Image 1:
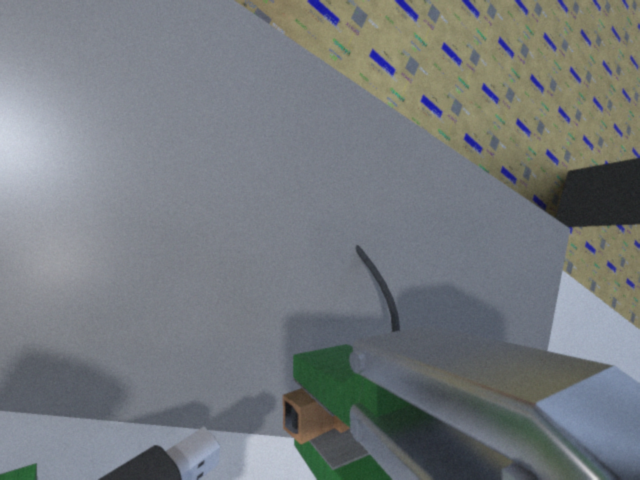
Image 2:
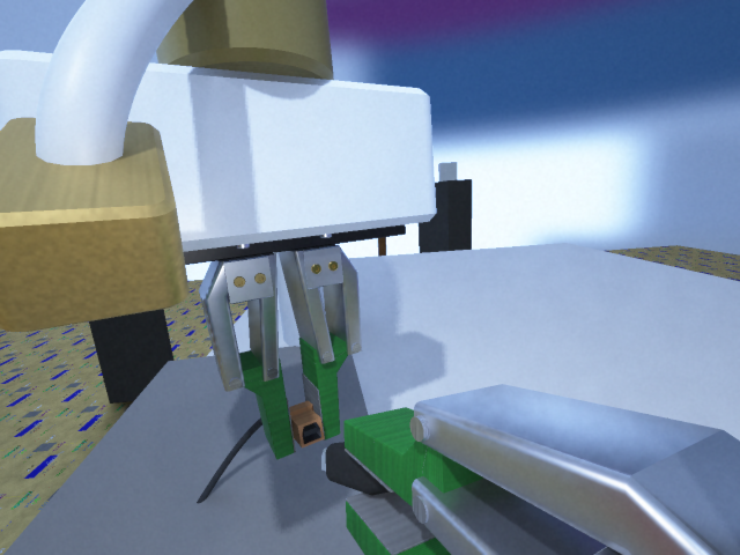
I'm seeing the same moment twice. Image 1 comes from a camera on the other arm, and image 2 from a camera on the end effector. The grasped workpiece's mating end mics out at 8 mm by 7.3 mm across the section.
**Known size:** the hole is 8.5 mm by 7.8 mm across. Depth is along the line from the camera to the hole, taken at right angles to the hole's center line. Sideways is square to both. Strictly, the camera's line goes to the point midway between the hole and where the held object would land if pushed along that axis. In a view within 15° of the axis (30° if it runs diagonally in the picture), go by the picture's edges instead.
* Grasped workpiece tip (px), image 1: (211, 446)
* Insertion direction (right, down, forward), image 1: [0.78, 0.00, 0.62]
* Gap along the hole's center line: 24.3 mm
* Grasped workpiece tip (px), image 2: (330, 457)
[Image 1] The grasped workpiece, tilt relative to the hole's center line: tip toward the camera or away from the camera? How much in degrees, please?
Away, 11°
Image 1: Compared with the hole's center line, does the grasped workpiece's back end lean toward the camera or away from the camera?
Toward
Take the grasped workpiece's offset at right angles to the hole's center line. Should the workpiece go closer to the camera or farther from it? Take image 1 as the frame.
Closer
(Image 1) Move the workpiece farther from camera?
No
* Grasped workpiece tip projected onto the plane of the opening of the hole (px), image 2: (310, 436)
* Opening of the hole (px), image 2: (311, 432)
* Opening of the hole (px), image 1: (291, 418)
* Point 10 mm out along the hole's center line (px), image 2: (319, 440)
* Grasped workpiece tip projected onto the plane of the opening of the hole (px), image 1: (288, 414)
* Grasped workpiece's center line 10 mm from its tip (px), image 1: (175, 472)
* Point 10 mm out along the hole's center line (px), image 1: (262, 430)
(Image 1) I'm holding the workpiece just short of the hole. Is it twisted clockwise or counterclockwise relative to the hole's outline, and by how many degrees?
Clockwise, 16 degrees.
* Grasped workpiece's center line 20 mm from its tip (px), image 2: (352, 462)
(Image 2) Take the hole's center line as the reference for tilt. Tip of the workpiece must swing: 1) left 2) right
2
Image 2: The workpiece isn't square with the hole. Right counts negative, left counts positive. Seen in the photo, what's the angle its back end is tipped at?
-2°
